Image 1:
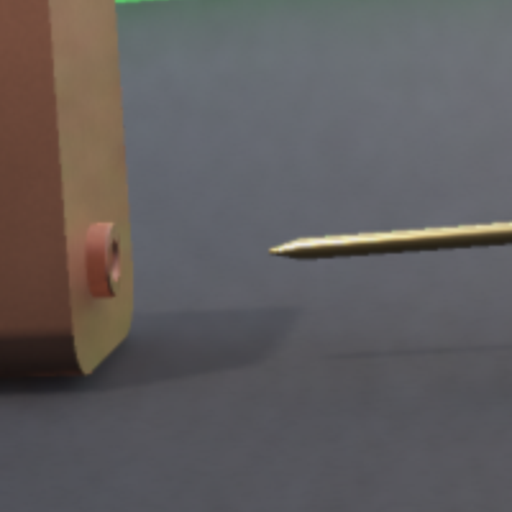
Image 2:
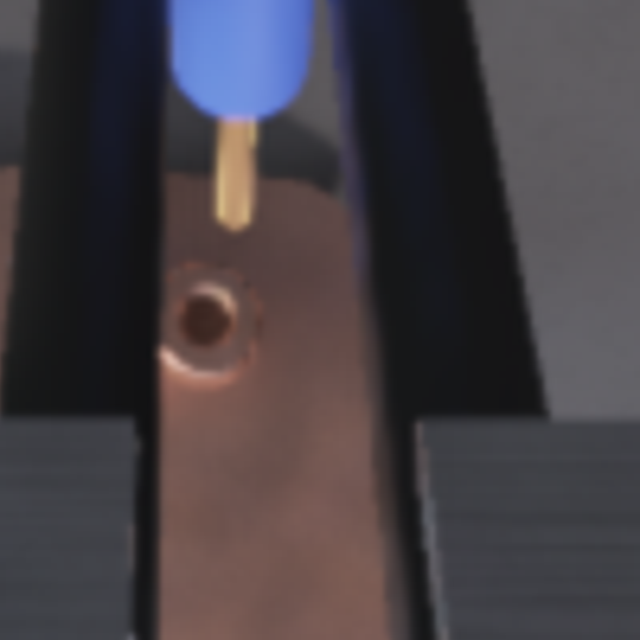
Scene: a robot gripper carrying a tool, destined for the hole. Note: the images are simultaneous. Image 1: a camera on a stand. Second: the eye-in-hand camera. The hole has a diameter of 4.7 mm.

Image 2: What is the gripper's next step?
Tilt the tool's back end 5 degrees to the right and 2 degrees further from the camera, pivoting on its tip. Then guide it straight in.
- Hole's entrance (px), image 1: (115, 259)
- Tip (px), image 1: (268, 252)
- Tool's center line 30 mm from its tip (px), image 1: (495, 235)
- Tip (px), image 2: (233, 229)
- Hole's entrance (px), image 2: (206, 317)
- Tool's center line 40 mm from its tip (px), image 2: (241, 23)
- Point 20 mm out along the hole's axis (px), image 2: (230, 234)
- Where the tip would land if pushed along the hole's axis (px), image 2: (207, 317)
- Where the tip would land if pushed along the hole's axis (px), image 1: (114, 260)
